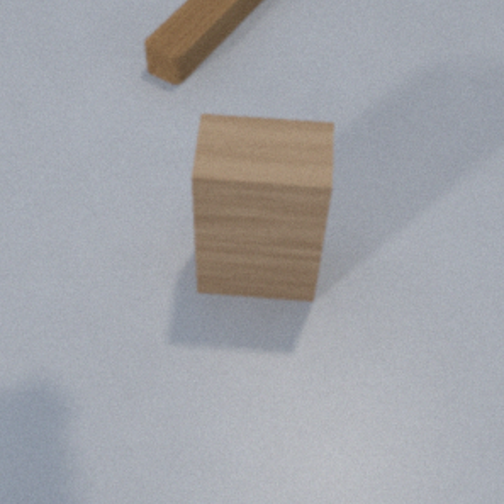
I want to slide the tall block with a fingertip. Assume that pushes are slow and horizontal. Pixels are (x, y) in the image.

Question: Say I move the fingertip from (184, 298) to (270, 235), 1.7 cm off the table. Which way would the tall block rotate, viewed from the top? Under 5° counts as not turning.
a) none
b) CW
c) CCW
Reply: b
